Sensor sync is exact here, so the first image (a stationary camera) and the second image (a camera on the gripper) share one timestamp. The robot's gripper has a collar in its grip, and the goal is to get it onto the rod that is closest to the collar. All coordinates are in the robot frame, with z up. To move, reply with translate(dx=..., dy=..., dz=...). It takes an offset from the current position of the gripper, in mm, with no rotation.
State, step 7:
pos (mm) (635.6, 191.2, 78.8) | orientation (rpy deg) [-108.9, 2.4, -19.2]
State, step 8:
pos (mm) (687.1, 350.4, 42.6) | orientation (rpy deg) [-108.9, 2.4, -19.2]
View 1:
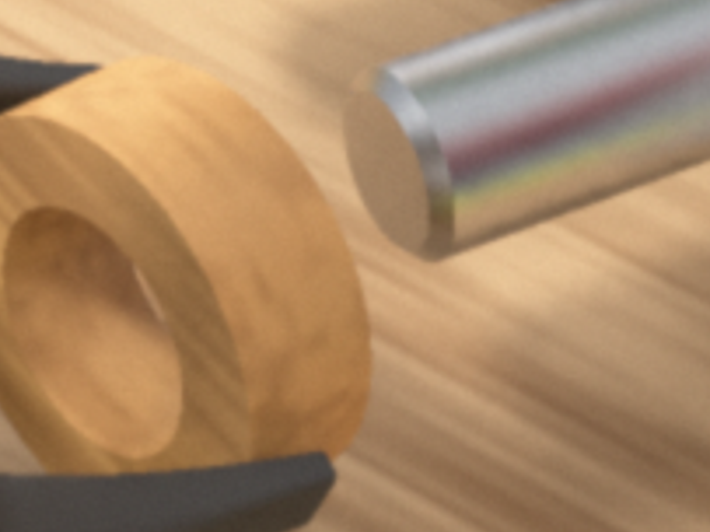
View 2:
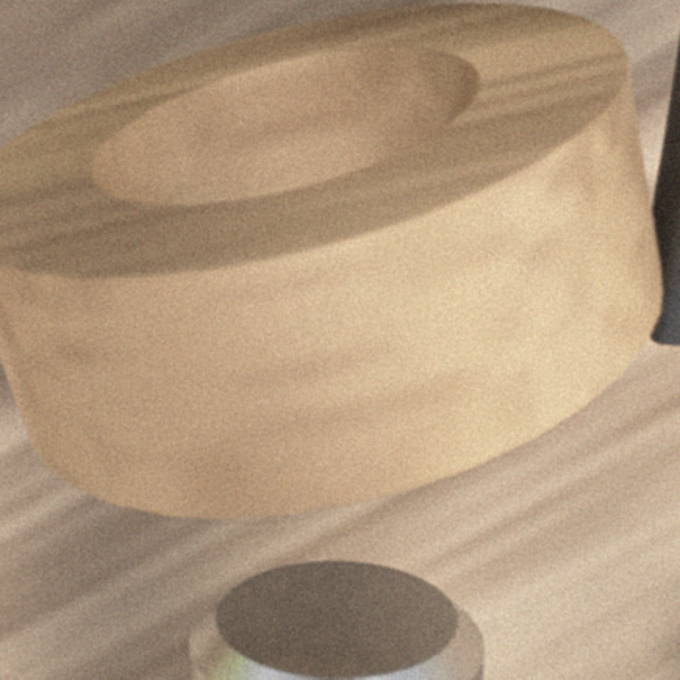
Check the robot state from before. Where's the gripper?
(687.1, 350.4, 42.6)
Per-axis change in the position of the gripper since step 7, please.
(51.5, 159.2, -36.2)
